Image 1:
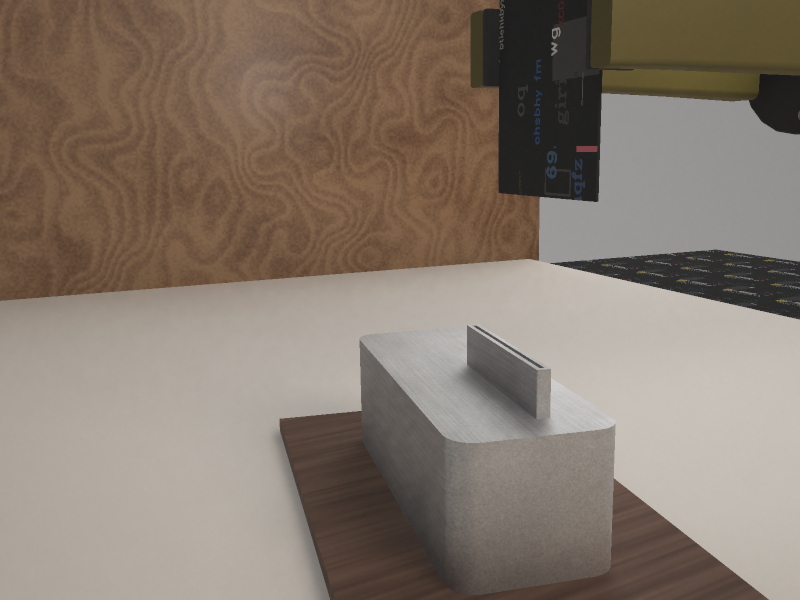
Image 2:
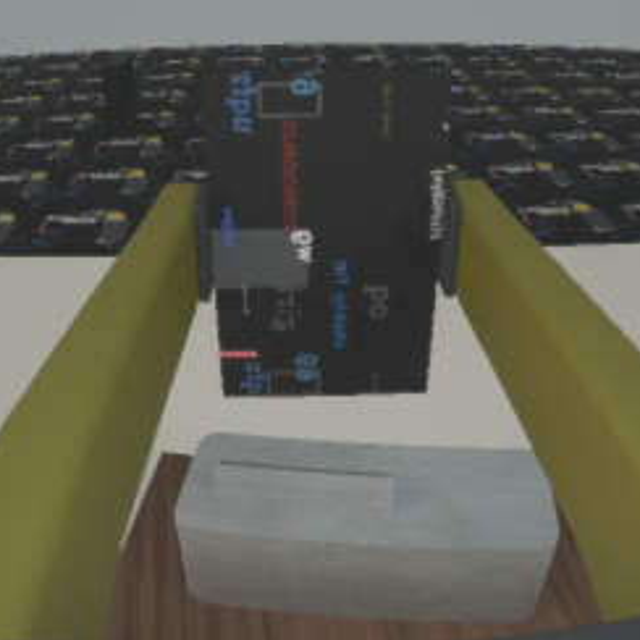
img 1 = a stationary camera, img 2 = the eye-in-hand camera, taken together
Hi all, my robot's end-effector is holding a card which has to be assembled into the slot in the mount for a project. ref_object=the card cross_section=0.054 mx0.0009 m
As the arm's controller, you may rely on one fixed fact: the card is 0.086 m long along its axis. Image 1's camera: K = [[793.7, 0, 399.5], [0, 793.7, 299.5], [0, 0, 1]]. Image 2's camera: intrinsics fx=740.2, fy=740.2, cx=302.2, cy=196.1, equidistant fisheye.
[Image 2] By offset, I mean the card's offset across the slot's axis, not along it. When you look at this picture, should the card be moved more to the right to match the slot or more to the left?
left
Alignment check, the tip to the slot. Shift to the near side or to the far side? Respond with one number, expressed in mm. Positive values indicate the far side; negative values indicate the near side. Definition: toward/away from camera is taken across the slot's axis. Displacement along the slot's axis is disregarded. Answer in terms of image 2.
16.1
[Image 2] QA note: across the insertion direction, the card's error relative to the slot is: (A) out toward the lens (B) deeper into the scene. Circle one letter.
A
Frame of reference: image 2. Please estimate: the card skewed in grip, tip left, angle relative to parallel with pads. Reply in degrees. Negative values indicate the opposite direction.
0
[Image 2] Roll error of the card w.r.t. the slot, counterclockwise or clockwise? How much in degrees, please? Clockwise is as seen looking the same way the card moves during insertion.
counterclockwise, 8 degrees
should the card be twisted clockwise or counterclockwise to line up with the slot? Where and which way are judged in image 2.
clockwise
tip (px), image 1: [543, 197]
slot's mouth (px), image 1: [504, 344]
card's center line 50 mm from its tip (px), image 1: [546, 24]
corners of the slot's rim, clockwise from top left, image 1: [473, 326], [477, 325], [543, 366], [538, 367]
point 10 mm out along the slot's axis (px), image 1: [504, 311]
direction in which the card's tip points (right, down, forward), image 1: [0.02, 0.98, 0.19]
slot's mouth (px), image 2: [303, 469]
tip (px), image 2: [325, 395]
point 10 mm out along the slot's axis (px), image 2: [303, 446]
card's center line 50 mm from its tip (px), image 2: [326, 224]
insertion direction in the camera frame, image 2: [0.01, 0.92, 0.39]
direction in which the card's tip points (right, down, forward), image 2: [0.01, 0.92, 0.39]
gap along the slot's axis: 43.0 mm
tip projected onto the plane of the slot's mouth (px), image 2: [324, 506]
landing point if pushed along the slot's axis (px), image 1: [540, 334]
